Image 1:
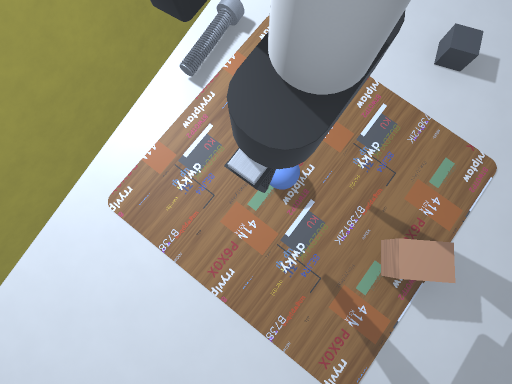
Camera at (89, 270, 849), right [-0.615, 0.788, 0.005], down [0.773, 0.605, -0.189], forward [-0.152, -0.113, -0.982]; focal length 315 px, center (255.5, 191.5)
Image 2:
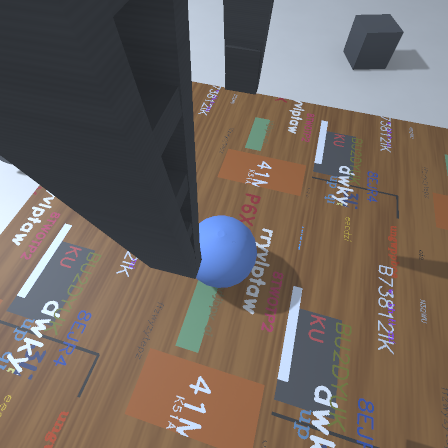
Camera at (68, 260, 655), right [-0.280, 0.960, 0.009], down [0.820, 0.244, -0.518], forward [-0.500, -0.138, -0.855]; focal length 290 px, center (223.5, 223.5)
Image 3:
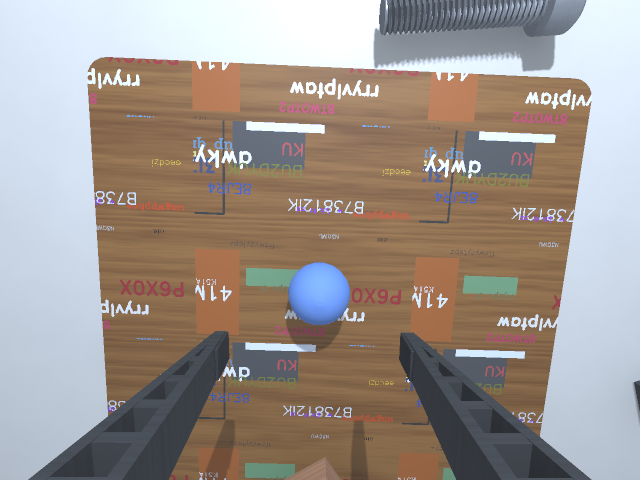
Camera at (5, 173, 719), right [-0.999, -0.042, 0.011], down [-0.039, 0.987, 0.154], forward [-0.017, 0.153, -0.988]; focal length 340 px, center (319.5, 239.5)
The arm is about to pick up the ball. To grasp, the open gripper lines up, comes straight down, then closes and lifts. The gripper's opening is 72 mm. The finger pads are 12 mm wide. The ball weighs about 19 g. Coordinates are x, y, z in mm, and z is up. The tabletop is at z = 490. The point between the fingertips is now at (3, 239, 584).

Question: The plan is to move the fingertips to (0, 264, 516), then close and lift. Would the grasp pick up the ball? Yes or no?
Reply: No
